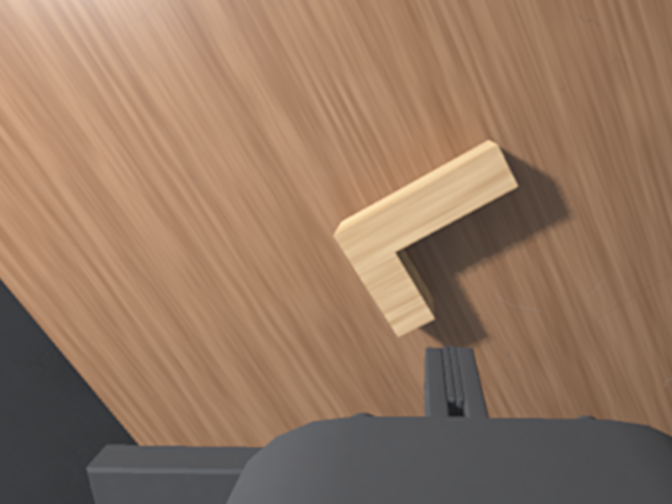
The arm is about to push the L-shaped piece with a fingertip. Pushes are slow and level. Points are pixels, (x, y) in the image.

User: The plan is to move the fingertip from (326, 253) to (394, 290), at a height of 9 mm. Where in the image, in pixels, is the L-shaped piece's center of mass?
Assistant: (414, 232)

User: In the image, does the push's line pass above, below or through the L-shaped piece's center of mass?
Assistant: Below it

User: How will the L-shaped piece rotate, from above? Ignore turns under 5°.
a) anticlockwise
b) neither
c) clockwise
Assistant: a
